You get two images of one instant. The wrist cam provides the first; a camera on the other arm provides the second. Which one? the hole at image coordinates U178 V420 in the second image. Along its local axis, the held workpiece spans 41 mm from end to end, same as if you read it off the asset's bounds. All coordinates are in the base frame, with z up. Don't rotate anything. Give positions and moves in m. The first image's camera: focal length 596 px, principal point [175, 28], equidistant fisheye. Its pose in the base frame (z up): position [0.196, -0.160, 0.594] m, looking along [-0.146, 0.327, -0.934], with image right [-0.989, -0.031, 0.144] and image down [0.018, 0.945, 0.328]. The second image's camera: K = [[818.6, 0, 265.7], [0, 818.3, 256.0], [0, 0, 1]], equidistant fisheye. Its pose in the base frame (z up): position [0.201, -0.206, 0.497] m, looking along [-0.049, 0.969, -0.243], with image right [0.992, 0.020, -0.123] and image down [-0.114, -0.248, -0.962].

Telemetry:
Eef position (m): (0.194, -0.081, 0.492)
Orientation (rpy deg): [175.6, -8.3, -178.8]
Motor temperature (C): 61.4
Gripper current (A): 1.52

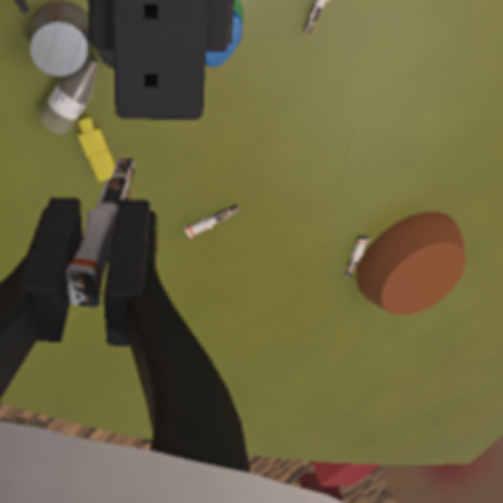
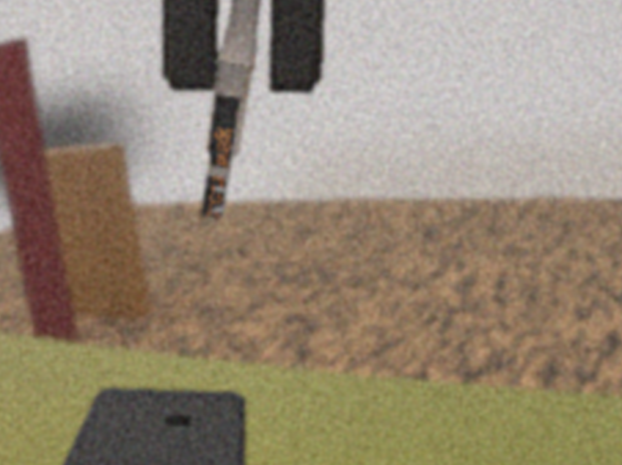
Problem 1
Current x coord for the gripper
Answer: 0.194 m
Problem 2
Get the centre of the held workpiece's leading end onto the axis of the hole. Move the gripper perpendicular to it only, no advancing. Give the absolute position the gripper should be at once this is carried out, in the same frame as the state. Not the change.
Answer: (0.190, -0.089, 0.493)
